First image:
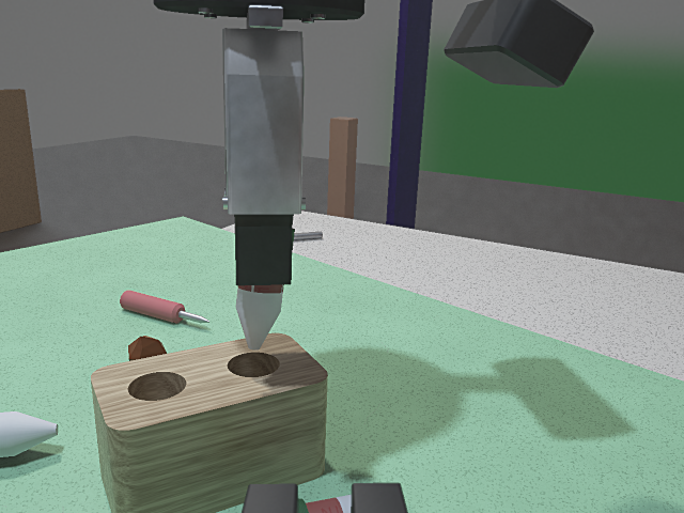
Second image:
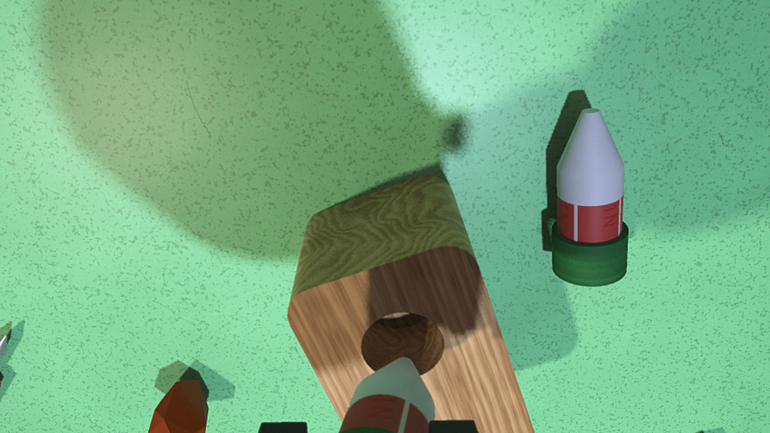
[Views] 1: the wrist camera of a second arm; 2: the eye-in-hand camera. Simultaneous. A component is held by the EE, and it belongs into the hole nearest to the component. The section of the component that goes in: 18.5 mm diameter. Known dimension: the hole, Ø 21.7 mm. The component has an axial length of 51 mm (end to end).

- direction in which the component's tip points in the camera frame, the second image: [0.18, -0.31, 0.93]
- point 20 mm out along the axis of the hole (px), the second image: (407,403)
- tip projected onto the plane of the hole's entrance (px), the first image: (254,364)
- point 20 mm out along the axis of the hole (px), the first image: (253,320)
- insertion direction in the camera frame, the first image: [-0.04, 0.95, 0.32]
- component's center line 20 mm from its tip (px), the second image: (390,417)
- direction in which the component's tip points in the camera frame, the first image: [-0.12, 0.99, 0.10]

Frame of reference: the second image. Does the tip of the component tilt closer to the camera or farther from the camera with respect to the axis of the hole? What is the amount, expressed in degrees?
farther, 8.1 deg

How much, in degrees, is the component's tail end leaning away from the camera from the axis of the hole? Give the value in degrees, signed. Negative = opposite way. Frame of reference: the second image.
-8.1
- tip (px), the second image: (404,365)
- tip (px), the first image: (254,348)
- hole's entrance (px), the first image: (253,364)

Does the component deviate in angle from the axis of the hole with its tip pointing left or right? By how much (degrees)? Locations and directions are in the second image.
right, 11.2 deg

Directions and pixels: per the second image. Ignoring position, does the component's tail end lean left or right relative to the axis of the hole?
left
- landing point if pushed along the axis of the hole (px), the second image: (402,346)
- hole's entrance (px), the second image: (402,347)
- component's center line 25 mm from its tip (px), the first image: (260,288)

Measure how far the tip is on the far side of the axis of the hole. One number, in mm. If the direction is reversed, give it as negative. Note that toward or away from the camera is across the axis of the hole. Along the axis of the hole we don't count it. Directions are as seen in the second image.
0
